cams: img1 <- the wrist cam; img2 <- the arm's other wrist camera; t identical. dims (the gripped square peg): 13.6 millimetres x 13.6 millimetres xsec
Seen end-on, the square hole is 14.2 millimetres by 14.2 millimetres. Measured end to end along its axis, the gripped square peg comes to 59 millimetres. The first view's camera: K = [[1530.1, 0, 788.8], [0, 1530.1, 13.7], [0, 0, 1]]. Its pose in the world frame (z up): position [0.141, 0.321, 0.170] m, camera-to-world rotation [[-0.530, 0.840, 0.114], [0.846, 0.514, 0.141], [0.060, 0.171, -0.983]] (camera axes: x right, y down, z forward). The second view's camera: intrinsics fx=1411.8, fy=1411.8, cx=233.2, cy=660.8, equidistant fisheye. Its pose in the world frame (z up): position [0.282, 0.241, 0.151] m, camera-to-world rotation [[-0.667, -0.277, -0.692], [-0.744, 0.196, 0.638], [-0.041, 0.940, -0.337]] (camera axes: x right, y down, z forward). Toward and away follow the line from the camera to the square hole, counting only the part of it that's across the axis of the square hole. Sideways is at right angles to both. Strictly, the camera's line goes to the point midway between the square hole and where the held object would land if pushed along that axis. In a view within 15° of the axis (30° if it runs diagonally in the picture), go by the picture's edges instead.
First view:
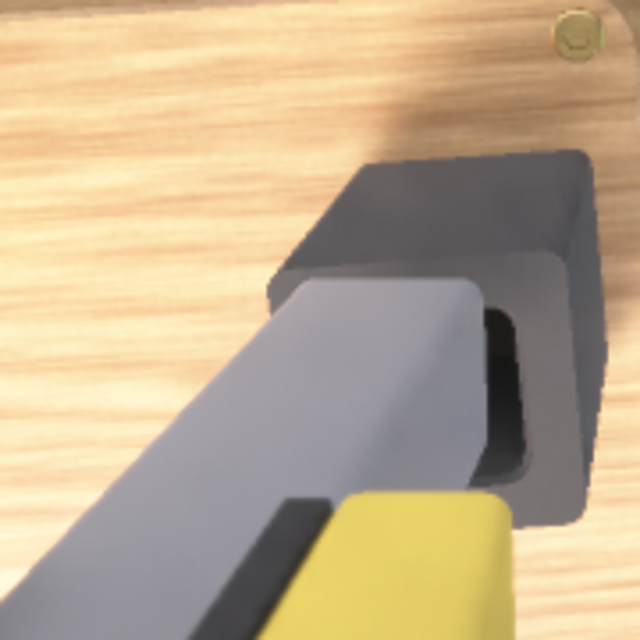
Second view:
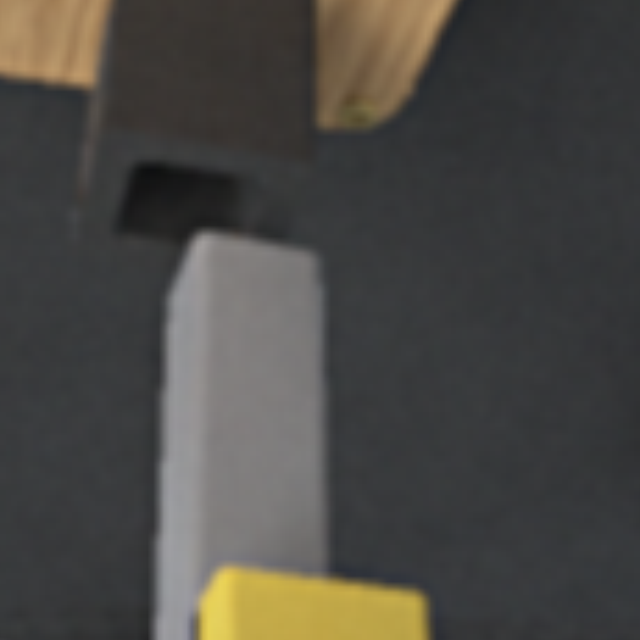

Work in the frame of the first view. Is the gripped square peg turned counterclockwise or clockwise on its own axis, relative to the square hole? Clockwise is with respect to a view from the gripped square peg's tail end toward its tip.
clockwise

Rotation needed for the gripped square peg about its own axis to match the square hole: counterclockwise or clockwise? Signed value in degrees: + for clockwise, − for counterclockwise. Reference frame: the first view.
-3

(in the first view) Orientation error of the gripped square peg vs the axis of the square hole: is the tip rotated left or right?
right

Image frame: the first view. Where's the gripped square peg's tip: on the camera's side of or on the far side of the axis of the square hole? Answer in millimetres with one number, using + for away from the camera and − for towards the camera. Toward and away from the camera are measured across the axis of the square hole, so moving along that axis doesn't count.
-5

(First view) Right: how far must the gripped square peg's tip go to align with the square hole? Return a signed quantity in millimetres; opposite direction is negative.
4

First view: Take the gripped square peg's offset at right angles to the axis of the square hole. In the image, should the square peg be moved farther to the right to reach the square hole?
Yes

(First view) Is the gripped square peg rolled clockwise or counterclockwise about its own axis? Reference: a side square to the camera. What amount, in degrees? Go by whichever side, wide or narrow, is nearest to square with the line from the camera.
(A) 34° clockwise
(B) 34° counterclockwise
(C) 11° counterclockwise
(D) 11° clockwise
B
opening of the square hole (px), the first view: (429,400)
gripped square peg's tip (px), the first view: (392,367)
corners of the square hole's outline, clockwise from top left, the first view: (328,321), (512,308), (527,476), (348,491)
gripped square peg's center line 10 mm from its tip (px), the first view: (354,424)
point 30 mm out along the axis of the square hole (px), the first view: (343,610)
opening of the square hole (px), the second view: (188,211)
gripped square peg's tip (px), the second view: (243,280)
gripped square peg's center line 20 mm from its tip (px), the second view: (242,438)
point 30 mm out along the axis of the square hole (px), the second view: (170,450)
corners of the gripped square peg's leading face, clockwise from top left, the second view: (198,229), (324,253), (284,326), (166,305)
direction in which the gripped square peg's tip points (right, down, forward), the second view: [0.01, -0.92, 0.39]
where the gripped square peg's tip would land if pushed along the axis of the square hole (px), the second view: (246,217)
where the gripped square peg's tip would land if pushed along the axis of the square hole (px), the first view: (414,324)
